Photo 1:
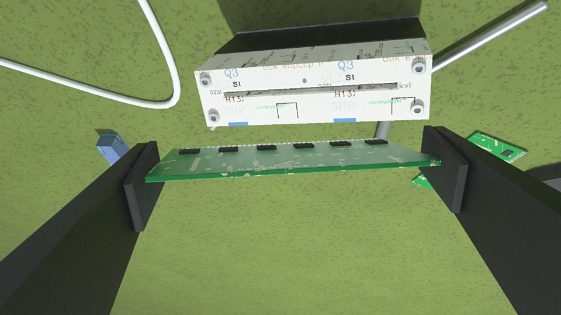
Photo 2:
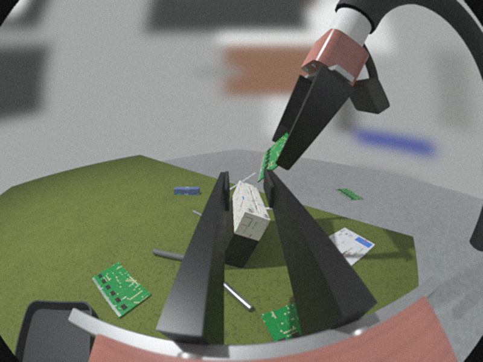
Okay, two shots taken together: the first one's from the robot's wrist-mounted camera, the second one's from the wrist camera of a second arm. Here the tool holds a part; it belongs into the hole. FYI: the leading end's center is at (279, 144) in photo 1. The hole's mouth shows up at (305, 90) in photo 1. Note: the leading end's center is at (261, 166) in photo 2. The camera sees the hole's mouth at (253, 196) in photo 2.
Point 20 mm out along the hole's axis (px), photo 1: (298, 106)
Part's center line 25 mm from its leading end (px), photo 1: (287, 155)
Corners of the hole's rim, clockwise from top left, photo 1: (224, 92), (395, 82), (395, 88), (225, 97)
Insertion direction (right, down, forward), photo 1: [0.20, -0.50, 0.84]
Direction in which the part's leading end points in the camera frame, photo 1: [-0.11, -0.18, 0.98]
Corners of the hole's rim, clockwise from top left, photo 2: (249, 186), (250, 187), (258, 210), (256, 210)
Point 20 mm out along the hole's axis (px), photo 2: (259, 184)
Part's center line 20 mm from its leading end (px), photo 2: (271, 156)
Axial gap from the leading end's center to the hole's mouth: 42.8 mm
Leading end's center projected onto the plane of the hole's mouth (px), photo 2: (248, 193)
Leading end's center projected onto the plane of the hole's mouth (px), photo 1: (297, 103)

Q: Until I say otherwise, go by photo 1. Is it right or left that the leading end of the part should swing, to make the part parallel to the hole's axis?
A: Right

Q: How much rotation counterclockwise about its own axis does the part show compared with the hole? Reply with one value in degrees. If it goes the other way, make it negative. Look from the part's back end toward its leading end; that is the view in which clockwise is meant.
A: -4.8

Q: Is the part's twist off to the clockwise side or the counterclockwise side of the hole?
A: clockwise

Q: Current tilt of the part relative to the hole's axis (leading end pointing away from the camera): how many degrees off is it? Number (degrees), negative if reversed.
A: 25.9

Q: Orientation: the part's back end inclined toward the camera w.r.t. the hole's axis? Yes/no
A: Yes

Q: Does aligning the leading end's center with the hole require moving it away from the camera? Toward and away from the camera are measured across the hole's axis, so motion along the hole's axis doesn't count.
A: No

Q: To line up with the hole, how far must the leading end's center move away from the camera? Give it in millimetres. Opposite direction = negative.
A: -8.3

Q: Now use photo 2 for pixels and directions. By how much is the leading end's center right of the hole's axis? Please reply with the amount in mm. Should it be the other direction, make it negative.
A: -7.9

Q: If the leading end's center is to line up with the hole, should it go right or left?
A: Right
